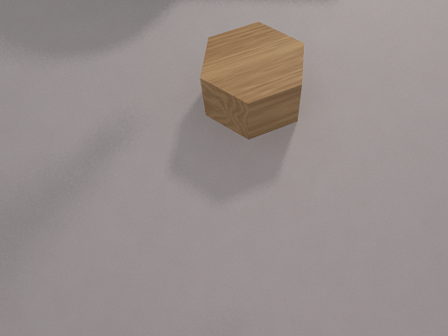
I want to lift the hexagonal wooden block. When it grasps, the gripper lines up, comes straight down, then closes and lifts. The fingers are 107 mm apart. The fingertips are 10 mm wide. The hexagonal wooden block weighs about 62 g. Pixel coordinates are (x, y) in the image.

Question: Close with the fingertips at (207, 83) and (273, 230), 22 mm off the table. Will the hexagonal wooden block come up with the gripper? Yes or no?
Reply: No
